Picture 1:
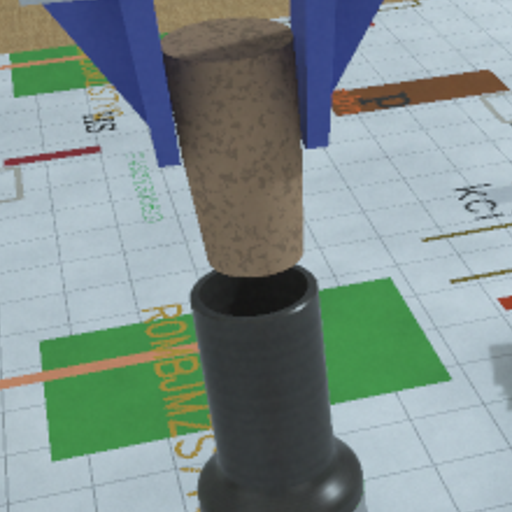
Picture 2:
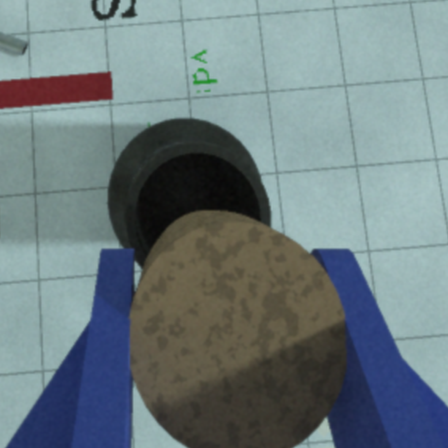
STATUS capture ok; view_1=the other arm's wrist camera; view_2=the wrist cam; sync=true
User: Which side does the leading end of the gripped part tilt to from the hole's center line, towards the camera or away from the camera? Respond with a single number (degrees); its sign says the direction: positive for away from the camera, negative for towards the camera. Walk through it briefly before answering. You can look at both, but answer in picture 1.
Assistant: If it were straight, the gripped part would be seen about 63° from end-on
It's seen about 63° from end-on
Its tail end leans 63 - 63 = 0°
So: 0
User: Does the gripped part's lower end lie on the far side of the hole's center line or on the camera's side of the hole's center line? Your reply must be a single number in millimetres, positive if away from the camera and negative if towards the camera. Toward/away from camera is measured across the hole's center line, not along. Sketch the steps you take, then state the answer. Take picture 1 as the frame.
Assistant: Leading end at (255, 253), hole at (253, 288)
Gap along the axis ≈ 10.9 mm
Pushed straight in, it lands at (262, 304)
Its miss has a component of 17.2 px towards the camera
Scale that way ≈ 2.54 px/mm
Offset = 17.2 / 2.54 = 6.8 mm
So: -6.8
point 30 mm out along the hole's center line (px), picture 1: (233, 142)
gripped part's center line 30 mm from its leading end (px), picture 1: (234, 96)
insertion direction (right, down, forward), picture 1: [0.04, 0.79, 0.61]
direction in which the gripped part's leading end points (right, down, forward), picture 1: [0.04, 0.79, 0.61]
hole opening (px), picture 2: (197, 217)
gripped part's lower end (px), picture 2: (208, 271)
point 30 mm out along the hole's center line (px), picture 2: (211, 240)
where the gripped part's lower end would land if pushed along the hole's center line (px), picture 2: (204, 260)
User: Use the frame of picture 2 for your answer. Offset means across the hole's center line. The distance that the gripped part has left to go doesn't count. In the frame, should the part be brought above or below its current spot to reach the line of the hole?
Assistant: Above
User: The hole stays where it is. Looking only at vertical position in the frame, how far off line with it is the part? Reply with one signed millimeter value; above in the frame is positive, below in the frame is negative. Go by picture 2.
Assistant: -6.8 mm
